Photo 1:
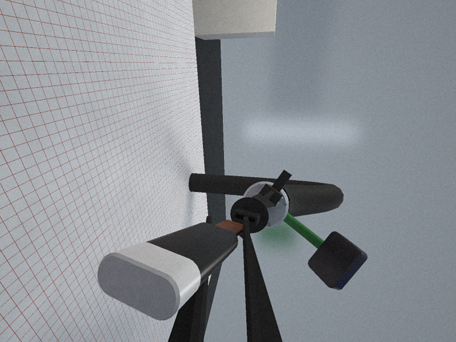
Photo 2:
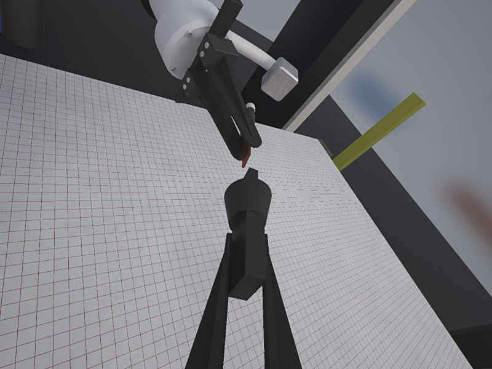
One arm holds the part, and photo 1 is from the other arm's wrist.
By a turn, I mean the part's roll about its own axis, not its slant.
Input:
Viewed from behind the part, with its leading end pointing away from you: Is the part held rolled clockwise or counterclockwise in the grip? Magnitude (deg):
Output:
23° clockwise
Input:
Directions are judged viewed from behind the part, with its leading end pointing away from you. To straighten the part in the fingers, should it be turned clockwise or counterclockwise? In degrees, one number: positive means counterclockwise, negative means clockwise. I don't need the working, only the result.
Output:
+23
